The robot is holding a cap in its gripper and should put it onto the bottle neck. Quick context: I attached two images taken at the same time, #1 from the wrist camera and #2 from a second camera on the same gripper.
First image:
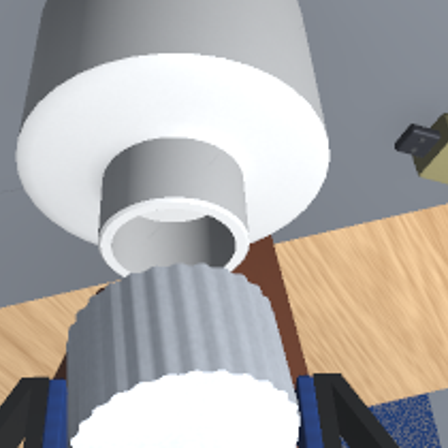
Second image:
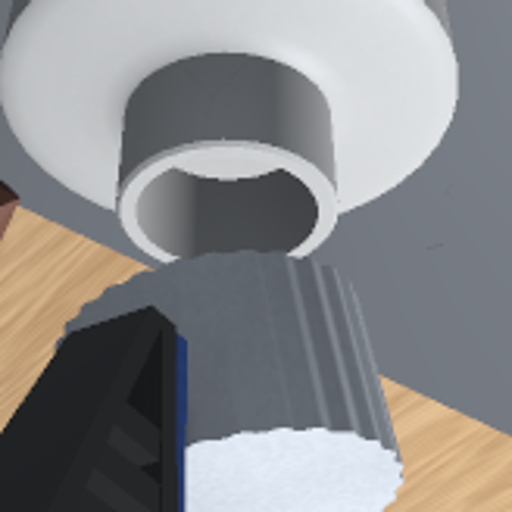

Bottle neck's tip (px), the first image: (173,247)
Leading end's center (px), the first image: (171,336)
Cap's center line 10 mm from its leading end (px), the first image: (181,403)
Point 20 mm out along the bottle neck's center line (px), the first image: (174,377)
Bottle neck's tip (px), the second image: (226,214)
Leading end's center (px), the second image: (209,337)
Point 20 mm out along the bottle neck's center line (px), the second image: (225,404)
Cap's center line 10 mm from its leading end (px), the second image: (225,443)
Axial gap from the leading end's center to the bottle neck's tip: 13.3 mm
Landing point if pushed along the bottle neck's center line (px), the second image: (211,216)
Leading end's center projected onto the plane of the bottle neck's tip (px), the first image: (171,253)
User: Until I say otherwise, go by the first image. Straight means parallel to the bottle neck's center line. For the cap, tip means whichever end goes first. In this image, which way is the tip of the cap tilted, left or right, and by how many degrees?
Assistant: Left, 7 degrees
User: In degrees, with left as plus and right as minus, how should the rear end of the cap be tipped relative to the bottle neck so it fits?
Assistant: +7°
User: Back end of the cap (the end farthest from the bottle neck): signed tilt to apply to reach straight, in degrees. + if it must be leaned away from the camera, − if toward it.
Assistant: 8°
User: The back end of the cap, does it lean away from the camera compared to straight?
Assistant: No
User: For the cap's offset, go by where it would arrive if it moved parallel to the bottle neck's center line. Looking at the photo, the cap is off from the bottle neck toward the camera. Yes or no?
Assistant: No
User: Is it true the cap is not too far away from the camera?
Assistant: No
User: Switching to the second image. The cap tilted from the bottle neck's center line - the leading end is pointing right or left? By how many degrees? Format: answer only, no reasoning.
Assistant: 10° left
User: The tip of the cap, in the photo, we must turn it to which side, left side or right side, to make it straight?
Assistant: right
